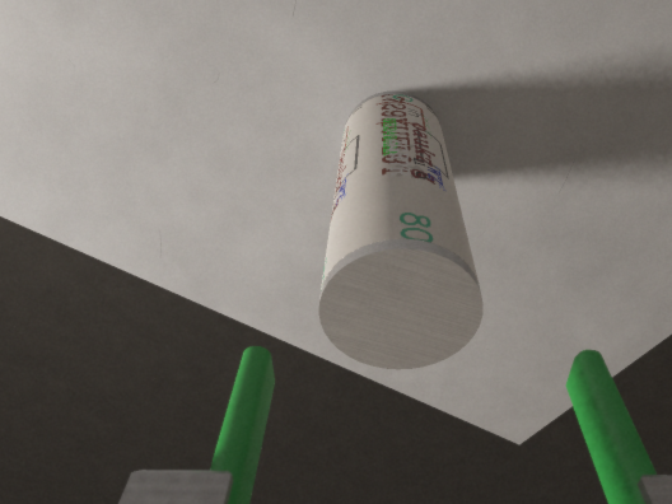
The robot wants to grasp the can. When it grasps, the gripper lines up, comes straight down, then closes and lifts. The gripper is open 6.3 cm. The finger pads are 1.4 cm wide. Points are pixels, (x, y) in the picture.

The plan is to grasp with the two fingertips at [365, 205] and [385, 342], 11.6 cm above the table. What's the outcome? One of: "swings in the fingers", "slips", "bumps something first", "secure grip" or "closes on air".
secure grip
